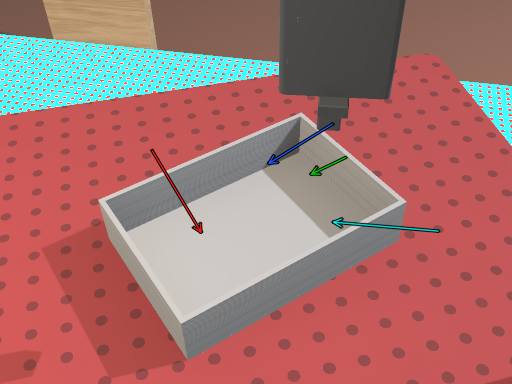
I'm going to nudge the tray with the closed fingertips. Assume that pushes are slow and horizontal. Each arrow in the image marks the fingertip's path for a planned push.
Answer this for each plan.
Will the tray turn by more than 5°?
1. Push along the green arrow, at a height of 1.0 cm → No
